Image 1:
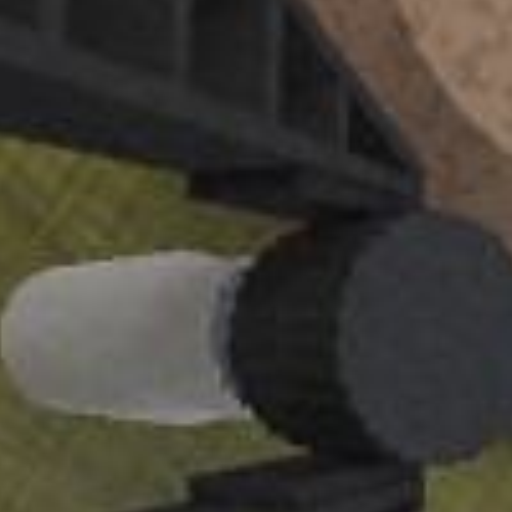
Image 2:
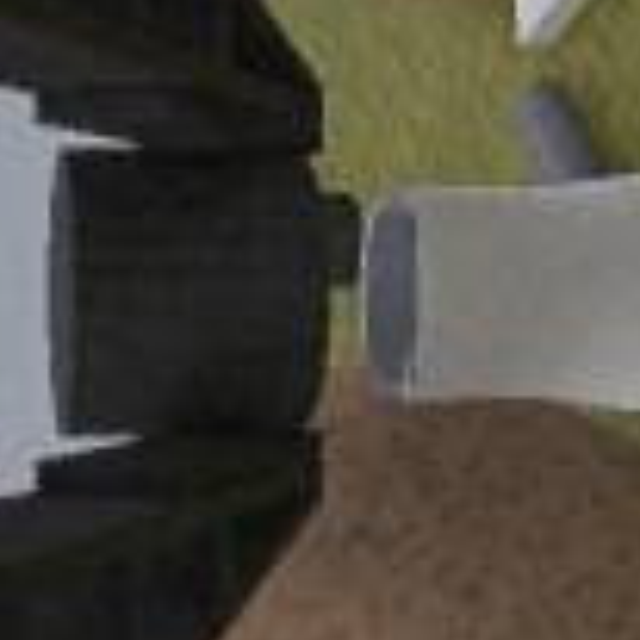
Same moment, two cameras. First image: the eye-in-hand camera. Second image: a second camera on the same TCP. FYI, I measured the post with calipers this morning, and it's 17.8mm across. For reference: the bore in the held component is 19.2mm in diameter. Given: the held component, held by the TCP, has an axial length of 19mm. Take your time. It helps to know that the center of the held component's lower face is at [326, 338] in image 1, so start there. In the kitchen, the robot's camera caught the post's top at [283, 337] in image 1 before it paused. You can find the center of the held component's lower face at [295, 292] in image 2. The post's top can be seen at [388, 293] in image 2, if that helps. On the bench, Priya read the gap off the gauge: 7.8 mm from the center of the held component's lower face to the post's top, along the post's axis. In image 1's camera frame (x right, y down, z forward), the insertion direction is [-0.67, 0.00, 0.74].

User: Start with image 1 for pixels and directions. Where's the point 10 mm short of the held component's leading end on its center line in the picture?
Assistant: [383, 338]
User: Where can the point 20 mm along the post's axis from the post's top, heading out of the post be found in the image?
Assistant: [395, 336]
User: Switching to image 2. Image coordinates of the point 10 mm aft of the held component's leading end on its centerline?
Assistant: [173, 292]
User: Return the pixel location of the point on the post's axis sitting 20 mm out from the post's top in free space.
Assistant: [147, 293]
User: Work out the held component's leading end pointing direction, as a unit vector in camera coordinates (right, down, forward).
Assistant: [0.94, 0.00, 0.33]
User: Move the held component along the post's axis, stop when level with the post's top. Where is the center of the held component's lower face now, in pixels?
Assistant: [387, 291]
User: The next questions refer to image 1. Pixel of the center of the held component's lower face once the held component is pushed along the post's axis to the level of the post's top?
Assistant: [286, 338]
